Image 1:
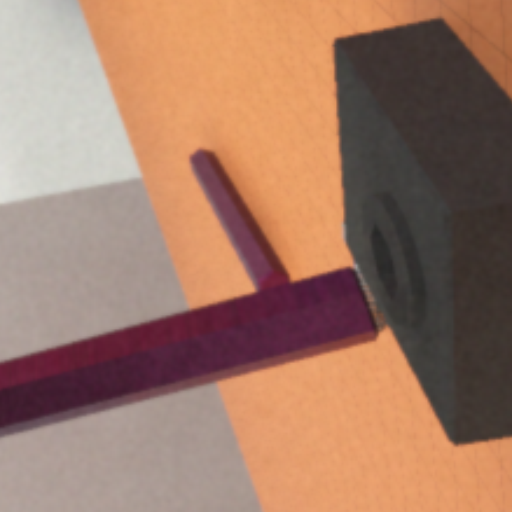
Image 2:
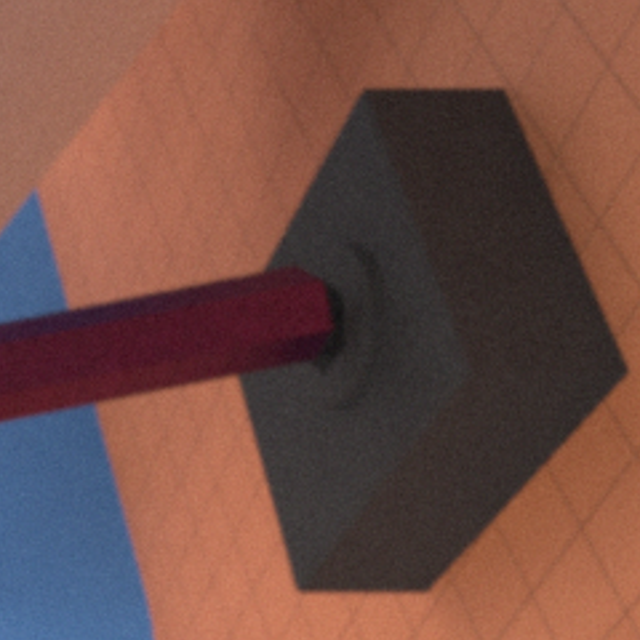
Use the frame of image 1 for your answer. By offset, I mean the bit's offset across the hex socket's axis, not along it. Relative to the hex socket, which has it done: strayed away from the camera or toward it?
toward

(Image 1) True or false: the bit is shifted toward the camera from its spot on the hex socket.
True

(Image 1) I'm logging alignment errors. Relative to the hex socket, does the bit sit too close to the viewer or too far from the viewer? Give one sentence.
It sits too close to the viewer.

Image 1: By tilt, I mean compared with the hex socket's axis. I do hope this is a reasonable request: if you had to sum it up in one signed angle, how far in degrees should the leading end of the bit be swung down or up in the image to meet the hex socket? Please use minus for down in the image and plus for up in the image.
-5.3°

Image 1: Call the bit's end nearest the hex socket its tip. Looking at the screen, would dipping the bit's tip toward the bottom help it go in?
Yes

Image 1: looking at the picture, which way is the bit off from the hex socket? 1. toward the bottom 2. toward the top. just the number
1

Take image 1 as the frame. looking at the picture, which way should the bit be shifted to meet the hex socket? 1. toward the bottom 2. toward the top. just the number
2

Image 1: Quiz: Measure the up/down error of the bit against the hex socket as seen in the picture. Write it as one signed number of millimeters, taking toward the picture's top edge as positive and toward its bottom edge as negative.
-3.7 mm

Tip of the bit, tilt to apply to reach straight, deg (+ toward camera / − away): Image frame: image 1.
-10.2°

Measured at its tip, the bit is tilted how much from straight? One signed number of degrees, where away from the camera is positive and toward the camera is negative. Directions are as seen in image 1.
-10.2°

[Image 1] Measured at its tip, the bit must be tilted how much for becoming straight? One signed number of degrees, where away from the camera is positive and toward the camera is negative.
+10.2°
